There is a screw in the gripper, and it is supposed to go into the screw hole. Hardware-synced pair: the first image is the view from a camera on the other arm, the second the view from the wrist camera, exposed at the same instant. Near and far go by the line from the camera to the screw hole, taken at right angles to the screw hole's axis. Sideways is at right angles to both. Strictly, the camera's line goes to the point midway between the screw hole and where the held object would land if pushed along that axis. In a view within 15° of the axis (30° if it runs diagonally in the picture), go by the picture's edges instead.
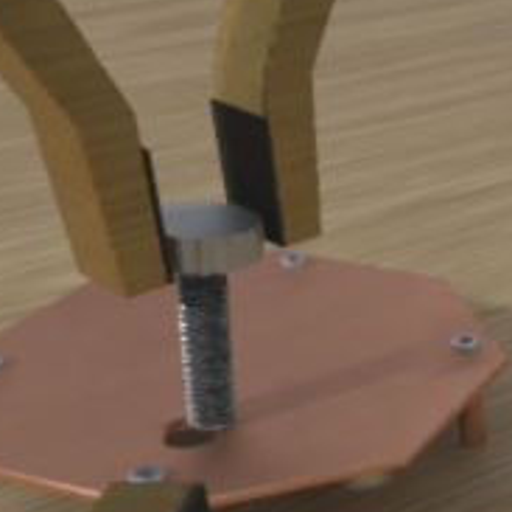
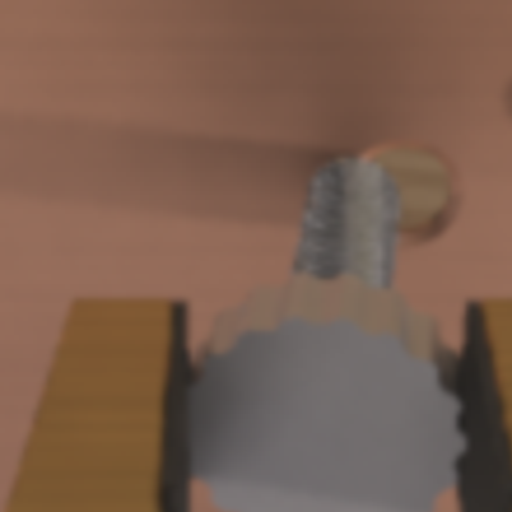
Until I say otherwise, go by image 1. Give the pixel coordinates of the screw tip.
(211, 420)
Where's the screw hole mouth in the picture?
(189, 432)
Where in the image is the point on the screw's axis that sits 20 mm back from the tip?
(203, 304)
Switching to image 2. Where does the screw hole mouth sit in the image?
(402, 195)
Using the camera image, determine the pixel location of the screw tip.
(353, 197)
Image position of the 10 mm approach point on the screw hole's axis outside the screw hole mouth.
(411, 256)
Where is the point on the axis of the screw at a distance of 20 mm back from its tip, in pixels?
(336, 327)
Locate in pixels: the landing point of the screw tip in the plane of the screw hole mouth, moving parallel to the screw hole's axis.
(353, 194)
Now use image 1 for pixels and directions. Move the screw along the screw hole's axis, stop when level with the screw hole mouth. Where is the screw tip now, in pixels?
(212, 423)
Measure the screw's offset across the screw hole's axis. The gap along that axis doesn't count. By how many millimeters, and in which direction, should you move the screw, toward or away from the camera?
1.8 mm toward the camera
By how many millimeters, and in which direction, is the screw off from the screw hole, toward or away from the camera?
1.8 mm away from the camera
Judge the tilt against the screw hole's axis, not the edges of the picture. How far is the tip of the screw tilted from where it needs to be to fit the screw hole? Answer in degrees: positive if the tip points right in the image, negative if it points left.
-5.8°
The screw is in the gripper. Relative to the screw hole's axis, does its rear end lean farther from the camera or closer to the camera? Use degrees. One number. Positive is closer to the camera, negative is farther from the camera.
-2.8
